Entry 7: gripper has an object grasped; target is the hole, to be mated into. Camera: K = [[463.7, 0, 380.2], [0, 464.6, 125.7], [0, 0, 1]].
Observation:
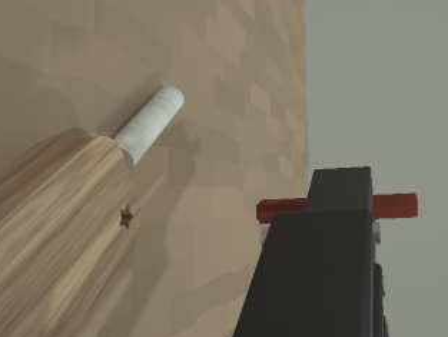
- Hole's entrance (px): x=126, y=217
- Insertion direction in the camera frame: [-1.00, 0.05, 0.02]
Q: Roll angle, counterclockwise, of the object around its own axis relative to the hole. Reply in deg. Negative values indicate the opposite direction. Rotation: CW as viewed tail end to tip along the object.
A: 0
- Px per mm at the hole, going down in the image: 3.3
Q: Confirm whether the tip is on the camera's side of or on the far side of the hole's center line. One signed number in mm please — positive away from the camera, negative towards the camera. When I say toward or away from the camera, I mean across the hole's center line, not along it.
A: -2.3
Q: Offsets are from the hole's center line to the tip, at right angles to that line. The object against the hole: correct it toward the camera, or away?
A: away
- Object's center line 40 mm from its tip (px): x=388, y=206
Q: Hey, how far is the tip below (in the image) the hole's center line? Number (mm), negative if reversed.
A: 0.4
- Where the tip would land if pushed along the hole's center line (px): x=121, y=218
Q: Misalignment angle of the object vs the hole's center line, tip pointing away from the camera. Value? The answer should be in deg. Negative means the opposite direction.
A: 0
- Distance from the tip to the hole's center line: 2.4 mm
